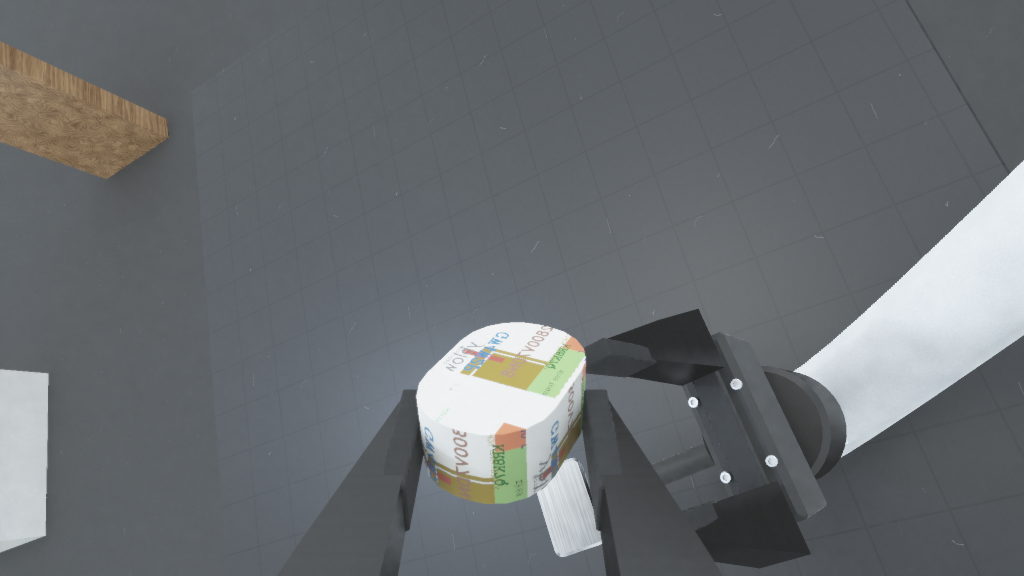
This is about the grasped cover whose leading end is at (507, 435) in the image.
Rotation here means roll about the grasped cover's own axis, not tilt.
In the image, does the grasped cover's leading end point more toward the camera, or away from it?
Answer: away
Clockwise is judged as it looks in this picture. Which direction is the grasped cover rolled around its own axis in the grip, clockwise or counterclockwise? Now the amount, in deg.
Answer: 26° clockwise
